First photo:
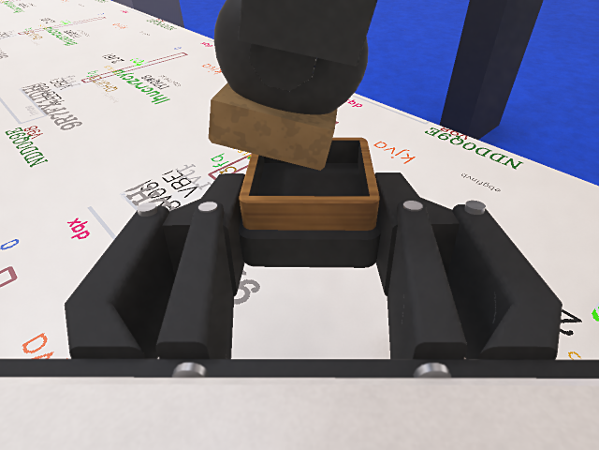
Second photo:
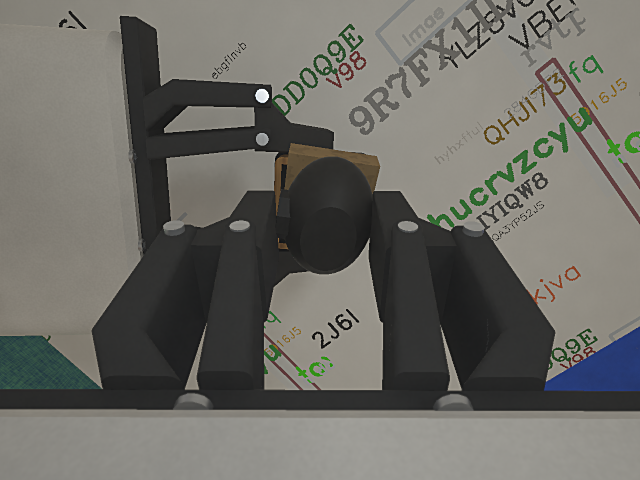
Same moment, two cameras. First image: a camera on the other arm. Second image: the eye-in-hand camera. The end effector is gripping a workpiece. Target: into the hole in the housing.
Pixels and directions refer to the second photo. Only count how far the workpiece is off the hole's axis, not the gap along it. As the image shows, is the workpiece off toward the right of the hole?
Yes
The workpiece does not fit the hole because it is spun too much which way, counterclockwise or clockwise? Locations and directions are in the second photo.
clockwise
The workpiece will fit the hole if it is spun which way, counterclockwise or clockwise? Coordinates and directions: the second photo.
counterclockwise
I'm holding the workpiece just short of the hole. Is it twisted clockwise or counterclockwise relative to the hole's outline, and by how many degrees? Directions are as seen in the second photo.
Clockwise, 5 degrees.
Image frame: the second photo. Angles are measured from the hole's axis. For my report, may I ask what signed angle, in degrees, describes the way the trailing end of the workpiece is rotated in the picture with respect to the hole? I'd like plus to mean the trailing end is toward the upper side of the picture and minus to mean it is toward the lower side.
-13°
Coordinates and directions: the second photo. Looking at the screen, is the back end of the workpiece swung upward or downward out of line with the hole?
downward
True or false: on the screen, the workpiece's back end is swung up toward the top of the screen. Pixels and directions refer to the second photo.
False
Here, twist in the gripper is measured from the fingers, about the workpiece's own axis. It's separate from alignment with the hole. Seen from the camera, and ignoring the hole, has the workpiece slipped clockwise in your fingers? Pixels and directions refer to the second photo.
Yes
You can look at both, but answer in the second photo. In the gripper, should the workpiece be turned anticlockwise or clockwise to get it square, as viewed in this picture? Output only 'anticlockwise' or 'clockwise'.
anticlockwise
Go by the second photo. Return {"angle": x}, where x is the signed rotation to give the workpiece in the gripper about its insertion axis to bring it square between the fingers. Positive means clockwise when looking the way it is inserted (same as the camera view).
{"angle": -9}
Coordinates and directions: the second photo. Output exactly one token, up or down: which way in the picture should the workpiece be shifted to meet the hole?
down
